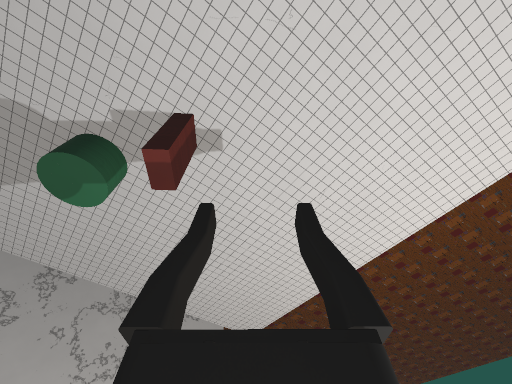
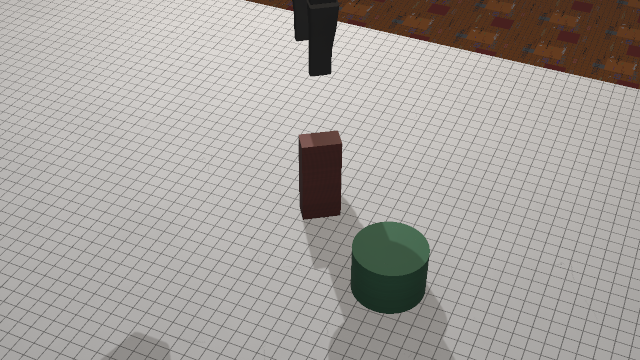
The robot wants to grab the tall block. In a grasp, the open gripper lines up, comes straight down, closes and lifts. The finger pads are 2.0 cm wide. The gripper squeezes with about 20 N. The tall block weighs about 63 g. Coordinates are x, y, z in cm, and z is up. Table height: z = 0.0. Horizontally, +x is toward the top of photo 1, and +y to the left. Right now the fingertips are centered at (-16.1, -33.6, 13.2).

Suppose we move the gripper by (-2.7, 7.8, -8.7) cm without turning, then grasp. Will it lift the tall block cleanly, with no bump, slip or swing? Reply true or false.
false

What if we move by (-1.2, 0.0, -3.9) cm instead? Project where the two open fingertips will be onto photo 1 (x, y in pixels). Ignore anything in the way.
(223, 195) and (288, 195)

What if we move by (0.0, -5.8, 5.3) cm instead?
(315, 283) and (425, 283)

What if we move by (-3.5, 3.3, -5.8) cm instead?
(192, 203) and (249, 203)

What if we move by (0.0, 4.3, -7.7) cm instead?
(181, 161) and (239, 161)
